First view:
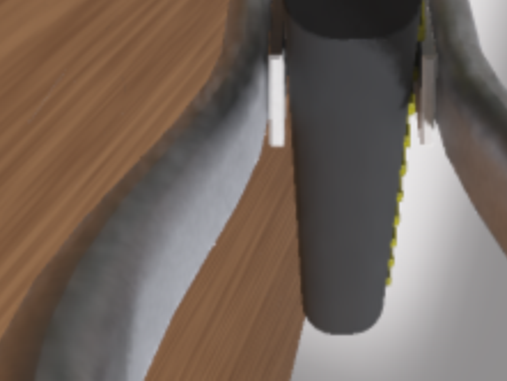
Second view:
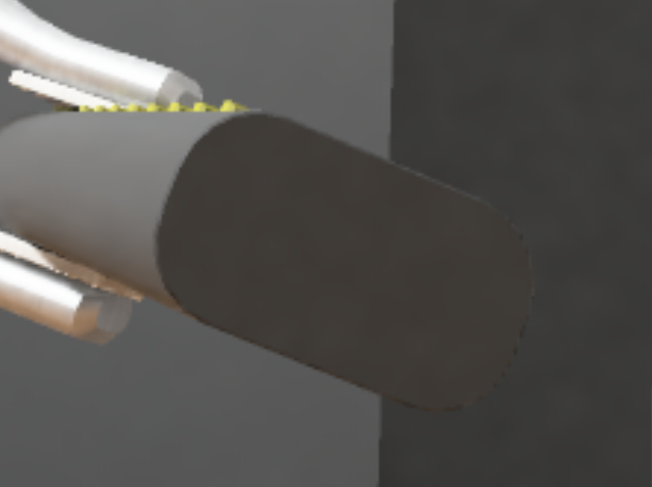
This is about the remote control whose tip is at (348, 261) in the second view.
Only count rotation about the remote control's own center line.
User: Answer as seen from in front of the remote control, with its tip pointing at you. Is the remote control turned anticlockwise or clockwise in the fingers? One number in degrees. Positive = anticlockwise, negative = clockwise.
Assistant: -2

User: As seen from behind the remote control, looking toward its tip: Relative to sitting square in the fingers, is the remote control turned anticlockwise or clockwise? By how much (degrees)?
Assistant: Anticlockwise, 2°

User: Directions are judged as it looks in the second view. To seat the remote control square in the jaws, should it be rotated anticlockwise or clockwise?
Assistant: Anticlockwise

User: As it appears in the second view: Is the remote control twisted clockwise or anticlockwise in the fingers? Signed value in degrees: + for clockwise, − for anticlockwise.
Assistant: 2
